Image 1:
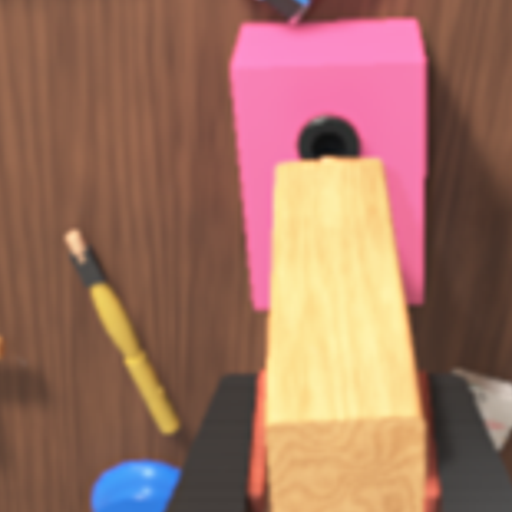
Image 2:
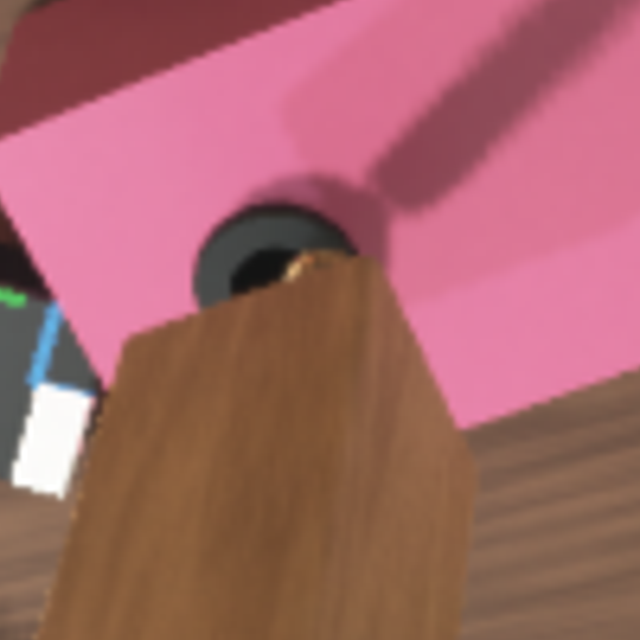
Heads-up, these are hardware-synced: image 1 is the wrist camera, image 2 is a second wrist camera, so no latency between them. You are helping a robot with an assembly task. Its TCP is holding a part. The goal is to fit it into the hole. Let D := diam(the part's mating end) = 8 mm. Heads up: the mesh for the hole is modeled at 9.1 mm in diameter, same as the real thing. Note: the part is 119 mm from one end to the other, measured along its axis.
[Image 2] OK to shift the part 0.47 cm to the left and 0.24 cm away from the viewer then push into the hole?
Not yet. Tilt the part's back end 4° to the right, pivoting on its tip. Then make that move, and slide it straight in.
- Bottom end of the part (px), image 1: (329, 172)
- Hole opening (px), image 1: (328, 148)
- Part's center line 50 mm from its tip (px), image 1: (334, 262)
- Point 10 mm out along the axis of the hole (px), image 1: (328, 165)
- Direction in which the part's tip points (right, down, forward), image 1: [-0.03, -0.46, 0.88]
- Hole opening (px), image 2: (277, 288)
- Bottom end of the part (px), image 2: (326, 284)
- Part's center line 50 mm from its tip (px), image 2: (266, 581)
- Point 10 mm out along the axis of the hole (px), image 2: (273, 339)
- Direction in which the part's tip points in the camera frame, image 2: [0.13, -0.59, 0.80]
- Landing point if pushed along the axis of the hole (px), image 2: (326, 269)
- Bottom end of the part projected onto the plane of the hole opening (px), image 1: (329, 166)
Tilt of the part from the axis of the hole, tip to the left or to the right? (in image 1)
Left
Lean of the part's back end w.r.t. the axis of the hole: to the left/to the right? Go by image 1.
Right
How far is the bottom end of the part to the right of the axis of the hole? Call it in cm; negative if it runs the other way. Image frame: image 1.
0.04
